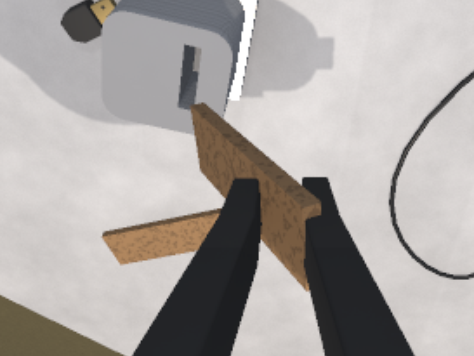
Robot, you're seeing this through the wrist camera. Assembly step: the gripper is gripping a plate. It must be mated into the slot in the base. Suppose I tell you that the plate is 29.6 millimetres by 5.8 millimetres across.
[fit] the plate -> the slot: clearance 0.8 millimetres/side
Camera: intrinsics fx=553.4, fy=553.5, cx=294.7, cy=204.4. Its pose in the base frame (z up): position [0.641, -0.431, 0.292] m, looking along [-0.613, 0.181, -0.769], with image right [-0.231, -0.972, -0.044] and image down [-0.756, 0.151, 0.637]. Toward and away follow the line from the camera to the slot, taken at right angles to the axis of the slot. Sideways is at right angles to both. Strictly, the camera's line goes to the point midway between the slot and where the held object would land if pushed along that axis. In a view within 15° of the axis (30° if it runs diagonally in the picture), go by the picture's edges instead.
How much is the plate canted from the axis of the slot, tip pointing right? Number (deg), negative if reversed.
-24

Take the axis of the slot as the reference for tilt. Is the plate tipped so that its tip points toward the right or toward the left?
Its tip points toward the left.

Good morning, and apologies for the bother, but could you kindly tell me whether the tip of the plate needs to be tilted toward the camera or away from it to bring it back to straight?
Toward

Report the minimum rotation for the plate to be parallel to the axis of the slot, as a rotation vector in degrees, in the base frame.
[-32, -2, 0]

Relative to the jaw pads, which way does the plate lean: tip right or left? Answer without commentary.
left

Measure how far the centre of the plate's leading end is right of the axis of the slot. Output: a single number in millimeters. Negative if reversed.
+13.2

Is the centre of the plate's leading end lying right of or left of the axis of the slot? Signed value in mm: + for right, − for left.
+13.2

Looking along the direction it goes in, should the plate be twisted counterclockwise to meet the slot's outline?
No.

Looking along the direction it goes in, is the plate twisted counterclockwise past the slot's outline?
Yes.

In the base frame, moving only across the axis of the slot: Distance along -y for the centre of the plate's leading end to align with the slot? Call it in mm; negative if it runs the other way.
-5.7

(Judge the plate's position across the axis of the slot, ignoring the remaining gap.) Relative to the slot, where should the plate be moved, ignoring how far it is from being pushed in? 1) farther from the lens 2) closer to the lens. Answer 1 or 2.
2

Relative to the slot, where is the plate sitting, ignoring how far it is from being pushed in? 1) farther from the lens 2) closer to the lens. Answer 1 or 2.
1

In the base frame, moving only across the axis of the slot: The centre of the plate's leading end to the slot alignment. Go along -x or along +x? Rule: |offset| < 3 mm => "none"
+x

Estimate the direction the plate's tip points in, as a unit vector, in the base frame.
[-0.03, 0.53, -0.85]

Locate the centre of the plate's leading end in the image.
x=201, y=137

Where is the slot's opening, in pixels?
x=189, y=79

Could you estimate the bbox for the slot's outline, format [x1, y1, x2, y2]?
[177, 44, 201, 111]

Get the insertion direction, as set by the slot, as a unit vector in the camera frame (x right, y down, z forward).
[0.04, -0.64, 0.77]

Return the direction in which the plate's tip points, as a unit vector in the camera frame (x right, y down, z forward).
[-0.47, -0.44, 0.77]

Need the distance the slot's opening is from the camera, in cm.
25.4 cm

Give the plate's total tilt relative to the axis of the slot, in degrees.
32°
